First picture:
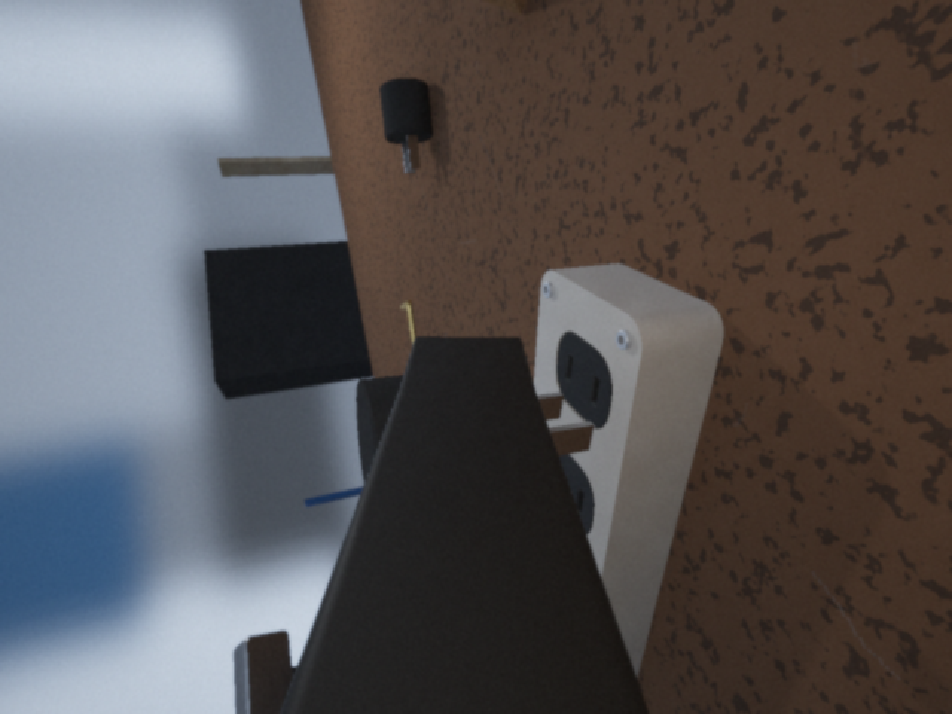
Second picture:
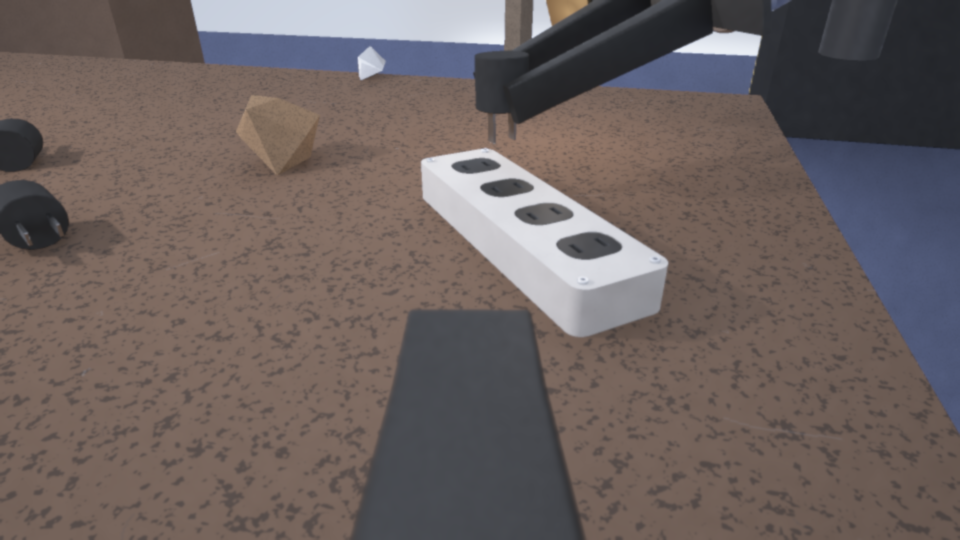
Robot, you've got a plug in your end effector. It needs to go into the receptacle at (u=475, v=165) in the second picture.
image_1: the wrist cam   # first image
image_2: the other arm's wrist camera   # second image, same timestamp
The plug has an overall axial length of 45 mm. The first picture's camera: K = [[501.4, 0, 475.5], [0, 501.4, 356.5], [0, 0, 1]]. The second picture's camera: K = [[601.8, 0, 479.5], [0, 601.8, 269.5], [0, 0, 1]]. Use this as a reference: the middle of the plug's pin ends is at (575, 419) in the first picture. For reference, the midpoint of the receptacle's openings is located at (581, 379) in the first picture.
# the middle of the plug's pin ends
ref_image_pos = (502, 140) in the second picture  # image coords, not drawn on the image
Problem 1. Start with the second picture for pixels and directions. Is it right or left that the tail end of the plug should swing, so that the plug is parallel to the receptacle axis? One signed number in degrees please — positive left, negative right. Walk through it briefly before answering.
Tip at (502, 140)
30 mm back along its center line: (501, 85)
If it were straight, that would be at (503, 85)
The difference has a component of 1.4 px left
At about 1.89 px/mm, that's 1.4 / 1.89 = 0.7 mm
Its tail end leans asin(0.7 / 30) = 1° that way, so its tip points right
=> -1
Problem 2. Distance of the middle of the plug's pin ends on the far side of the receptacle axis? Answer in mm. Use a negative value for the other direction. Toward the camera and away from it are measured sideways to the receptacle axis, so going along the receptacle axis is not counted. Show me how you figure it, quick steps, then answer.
The second picture: tip at (502, 140), receptacle at (475, 165)
The first picture: tip at (575, 419), receptacle at (581, 379)
Let g be the gap along the axis, d the offset away from the second picture's camera, and s the offset to the right in the second picture
s ≈ 14.4 mm
In the second picture it looks 13.3 mm out along the axis: 0.94 g + 0.35 d - 0.01 s = 13.3
In the first picture it looks 2.8 mm out along the axis: 0.87 g - 0.43 d - 0.24 s = 2.8
Solving: g = 11.2 mm, d = 8.2 mm
=> 8.2
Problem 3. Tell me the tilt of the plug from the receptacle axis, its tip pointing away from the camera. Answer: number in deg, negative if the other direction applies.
-2
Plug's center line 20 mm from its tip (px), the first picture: (491, 433)
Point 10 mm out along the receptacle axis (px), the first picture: (546, 385)
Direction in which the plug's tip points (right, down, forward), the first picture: [0.94, -0.10, 0.33]
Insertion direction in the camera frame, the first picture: [0.94, -0.14, 0.31]
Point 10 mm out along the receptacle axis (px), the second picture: (475, 148)
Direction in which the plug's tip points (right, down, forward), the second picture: [0.02, 0.88, 0.47]
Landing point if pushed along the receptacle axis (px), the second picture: (501, 160)
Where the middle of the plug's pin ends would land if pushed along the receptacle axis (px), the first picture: (619, 410)
